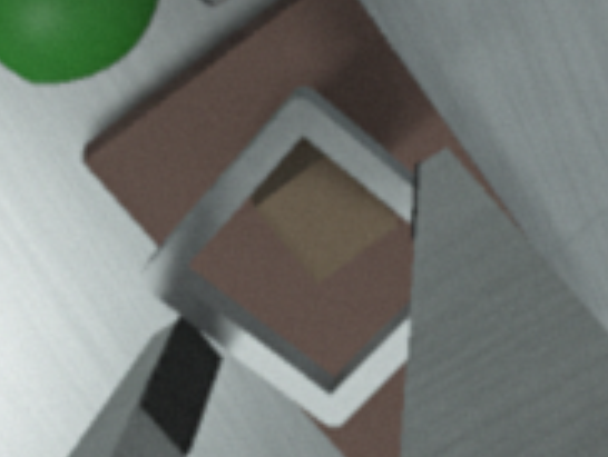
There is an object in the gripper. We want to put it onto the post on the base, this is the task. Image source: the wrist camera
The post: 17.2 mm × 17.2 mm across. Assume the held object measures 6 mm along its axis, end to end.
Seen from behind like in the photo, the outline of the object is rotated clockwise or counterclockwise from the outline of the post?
counterclockwise
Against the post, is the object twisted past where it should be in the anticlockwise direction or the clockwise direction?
anticlockwise
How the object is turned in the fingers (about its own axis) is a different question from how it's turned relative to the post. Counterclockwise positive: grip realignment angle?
-14°
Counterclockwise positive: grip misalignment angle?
+14°
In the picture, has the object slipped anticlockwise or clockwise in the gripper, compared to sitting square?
anticlockwise
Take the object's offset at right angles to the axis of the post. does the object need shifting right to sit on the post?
yes
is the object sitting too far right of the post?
no
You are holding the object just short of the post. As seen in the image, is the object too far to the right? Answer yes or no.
No
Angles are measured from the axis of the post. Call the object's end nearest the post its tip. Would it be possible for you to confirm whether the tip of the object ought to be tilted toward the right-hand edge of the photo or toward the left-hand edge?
It ought to be tilted toward the left-hand edge.
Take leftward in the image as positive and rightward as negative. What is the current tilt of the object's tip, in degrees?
-13°
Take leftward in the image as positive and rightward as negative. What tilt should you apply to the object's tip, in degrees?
13°
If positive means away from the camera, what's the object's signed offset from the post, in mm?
-8 mm
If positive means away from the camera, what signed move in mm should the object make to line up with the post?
+8 mm
